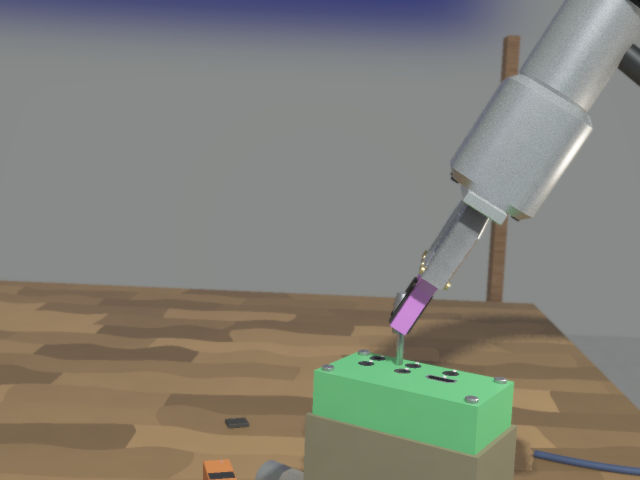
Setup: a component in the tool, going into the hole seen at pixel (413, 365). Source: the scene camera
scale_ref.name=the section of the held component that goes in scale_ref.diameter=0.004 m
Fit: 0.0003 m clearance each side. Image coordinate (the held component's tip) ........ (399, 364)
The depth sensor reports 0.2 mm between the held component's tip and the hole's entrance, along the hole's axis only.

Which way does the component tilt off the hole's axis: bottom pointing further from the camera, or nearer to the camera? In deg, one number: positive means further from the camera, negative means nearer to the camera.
-2
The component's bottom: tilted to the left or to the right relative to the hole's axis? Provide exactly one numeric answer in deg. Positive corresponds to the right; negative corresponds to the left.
0
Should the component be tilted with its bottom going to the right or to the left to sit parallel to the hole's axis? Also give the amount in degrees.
0 degrees
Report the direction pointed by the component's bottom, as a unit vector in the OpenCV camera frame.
[-0.05, 0.99, 0.11]
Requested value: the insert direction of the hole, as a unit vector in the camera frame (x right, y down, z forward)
[-0.04, 0.99, 0.14]
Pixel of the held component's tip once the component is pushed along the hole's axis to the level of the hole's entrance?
(398, 364)
